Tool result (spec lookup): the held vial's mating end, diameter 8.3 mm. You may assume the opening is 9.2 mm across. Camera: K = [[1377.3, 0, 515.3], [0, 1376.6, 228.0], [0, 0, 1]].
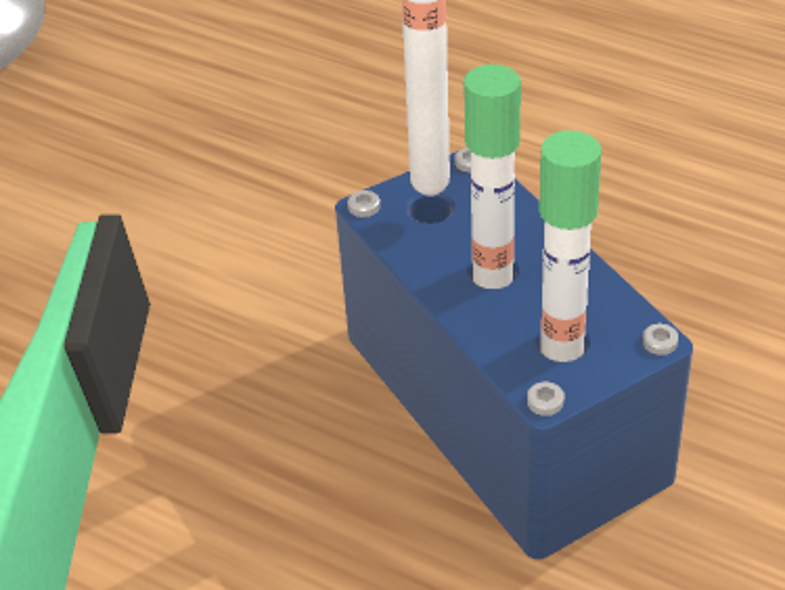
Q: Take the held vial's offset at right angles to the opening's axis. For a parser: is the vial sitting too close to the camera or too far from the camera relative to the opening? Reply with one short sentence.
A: It is too close to the camera.

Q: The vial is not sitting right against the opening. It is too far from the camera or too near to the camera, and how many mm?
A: Too near to the camera, by 2.4 mm.

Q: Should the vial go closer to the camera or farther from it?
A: Farther
